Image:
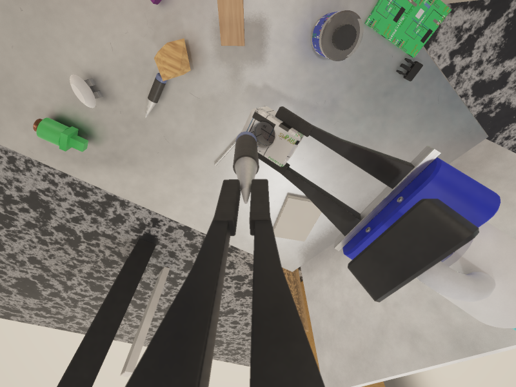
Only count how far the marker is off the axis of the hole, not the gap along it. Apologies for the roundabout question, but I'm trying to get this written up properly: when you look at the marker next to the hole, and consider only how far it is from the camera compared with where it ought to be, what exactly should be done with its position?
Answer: Move it closer to the camera
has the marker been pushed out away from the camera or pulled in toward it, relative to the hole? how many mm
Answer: pushed out away from the camera, 13.0 mm
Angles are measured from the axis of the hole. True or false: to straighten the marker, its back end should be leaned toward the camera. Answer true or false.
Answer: false
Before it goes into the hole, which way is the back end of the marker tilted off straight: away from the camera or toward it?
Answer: The back end is tilted 14° toward the camera.
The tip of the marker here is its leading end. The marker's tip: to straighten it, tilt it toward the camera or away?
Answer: Toward, by 14°.
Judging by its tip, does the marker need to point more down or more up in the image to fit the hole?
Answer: down
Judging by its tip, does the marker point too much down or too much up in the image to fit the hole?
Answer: up
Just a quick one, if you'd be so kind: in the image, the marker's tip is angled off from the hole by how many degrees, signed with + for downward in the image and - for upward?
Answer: -19°
